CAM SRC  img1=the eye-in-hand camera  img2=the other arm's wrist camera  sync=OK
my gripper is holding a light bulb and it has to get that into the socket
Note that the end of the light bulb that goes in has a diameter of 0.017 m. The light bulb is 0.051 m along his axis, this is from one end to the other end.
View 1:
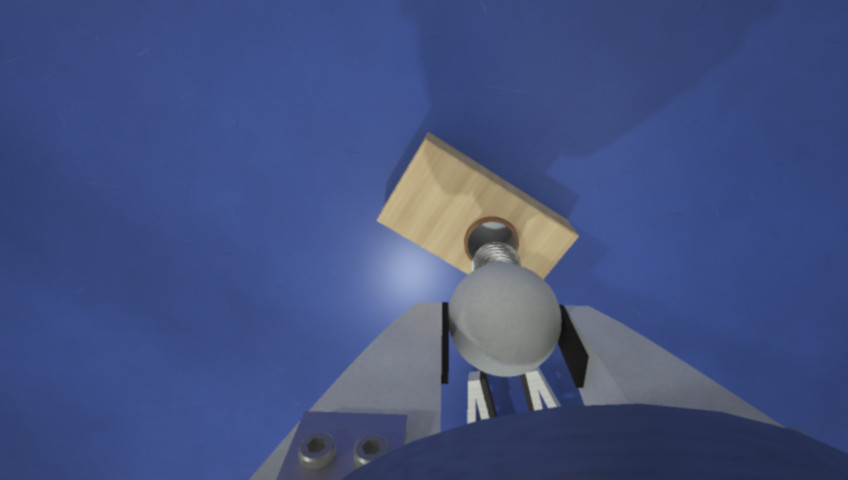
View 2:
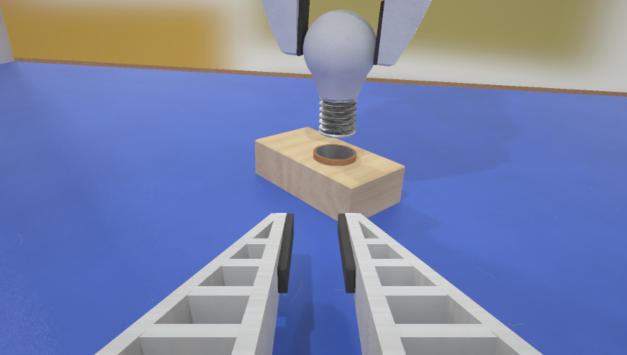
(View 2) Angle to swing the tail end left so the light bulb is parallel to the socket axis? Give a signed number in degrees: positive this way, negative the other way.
-2

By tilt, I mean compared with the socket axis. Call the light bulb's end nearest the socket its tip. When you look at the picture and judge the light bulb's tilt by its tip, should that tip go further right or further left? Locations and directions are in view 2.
The tip should go further left.

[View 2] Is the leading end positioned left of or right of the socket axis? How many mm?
0.3 mm right

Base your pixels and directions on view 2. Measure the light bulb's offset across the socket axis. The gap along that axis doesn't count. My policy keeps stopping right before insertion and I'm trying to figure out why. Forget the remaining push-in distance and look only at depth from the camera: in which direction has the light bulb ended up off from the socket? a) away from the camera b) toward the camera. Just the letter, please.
b
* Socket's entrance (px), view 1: [491, 244]
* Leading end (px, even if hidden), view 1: [495, 262]
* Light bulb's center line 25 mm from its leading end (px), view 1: [500, 298]
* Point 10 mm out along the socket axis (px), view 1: [493, 255]
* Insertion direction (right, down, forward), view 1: [0.07, -0.37, 0.92]
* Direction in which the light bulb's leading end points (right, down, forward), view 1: [0.10, -0.38, 0.92]
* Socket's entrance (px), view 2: [334, 151]
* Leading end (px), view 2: [337, 132]
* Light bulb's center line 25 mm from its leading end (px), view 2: [339, 76]
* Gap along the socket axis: 10.6 mm
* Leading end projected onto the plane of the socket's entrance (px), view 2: [335, 154]
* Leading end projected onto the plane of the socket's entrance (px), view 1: [493, 250]
